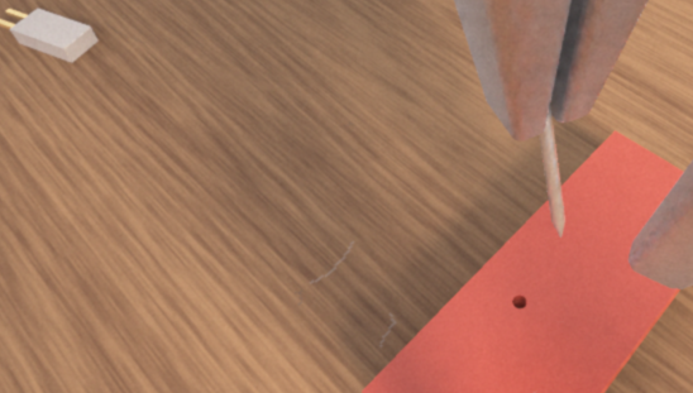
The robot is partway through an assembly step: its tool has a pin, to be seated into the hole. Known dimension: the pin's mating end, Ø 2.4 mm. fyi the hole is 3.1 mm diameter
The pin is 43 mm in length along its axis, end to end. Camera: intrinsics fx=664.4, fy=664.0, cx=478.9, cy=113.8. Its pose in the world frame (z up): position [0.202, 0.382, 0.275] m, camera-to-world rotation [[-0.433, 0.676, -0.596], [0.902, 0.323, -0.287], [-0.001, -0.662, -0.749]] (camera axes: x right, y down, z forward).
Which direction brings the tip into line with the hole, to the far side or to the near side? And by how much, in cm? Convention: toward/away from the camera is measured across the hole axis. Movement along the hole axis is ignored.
0.1 cm to the far side
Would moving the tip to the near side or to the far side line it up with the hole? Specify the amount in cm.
0.1 cm to the far side
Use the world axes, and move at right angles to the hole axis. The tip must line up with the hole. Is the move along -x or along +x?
+x
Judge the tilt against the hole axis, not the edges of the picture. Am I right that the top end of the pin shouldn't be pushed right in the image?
No
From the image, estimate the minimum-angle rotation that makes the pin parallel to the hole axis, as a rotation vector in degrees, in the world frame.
[-17, 13, 0]
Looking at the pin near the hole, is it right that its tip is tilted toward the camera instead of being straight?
Yes
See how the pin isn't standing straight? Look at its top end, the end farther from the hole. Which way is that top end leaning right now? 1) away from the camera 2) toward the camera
1
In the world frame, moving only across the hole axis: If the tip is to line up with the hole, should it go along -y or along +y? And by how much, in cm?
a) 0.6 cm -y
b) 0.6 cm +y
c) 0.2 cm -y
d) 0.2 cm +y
a
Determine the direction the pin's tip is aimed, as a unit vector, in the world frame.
[0.23, 0.29, -0.93]
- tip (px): [560, 236]
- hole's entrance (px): [519, 301]
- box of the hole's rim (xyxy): [512, 295, 527, 308]
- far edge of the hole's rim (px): [520, 295]
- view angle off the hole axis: 26 degrees
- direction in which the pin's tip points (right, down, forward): [0.17, 0.86, 0.48]
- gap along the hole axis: 2.9 cm
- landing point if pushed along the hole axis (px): [548, 309]
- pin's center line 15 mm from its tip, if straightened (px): [569, 187]
